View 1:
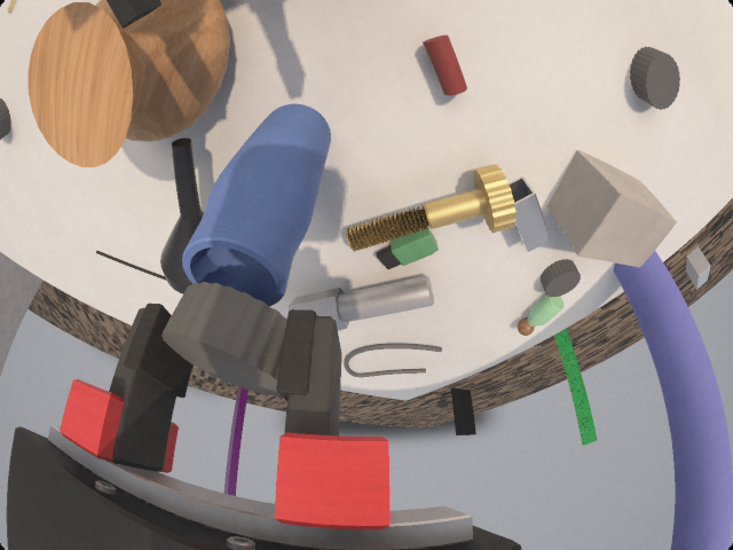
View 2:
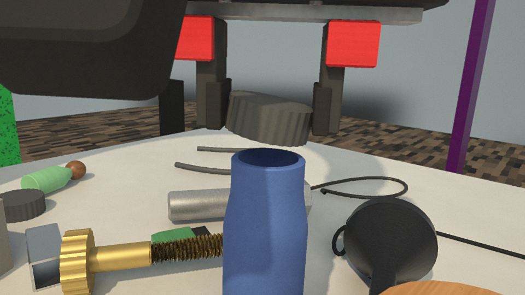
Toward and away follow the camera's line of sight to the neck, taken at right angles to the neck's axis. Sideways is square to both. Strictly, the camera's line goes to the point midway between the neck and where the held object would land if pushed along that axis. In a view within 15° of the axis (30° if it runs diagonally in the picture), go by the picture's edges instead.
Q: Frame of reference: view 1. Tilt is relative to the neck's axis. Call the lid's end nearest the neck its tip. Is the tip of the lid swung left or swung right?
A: It's swung right.
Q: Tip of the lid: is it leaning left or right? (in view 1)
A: Right.
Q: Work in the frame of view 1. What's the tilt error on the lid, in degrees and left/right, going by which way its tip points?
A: 9° right
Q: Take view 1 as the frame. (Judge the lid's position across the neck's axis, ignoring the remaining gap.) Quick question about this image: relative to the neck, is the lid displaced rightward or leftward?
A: It's displaced rightward.
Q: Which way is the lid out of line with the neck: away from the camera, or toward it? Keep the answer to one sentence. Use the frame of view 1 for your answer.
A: It is out of line away from the camera.
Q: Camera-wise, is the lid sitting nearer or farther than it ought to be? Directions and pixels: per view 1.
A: farther
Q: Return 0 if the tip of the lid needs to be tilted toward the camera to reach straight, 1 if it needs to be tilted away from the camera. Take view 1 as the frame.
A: 1
